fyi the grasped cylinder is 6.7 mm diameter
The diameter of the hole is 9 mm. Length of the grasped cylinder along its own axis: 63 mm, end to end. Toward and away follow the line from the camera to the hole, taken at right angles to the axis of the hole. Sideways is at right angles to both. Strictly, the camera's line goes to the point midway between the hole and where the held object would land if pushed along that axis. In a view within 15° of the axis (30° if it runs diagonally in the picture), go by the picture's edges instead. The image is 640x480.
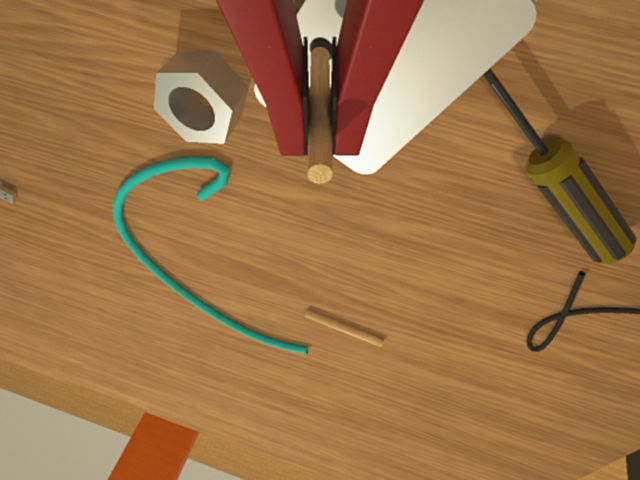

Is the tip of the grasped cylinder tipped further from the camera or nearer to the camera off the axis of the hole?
Further
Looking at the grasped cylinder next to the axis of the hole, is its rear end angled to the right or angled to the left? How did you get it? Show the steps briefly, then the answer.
Tip at [320, 56]
50 mm back along its center line: [320, 144]
If it were straight, that would be at [268, 140]
The difference has a component of 45.4 px to the right
At about 3.51 px/mm, that's 45.4 / 3.51 = 12.9 mm
Its rear end leans asin(12.9 / 50) = 15° that way, so its tip points to the left
=> Right
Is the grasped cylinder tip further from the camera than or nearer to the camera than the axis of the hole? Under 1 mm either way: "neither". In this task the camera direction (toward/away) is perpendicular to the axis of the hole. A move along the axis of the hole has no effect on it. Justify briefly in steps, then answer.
Tip at [320, 56], hole at [321, 49]
Gap along the axis ≈ 11.5 mm
Pushed straight in, it lands at [329, 40]
Its miss has a component of 11.8 px nearer to the camera
Scale that way ≈ 2.41 px/mm
Offset = 11.8 / 2.41 = 4.9 mm
=> Nearer
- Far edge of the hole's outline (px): [316, 58]
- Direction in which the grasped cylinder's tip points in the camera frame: [0.00, -0.75, 0.66]
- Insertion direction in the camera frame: [0.30, -0.72, 0.62]
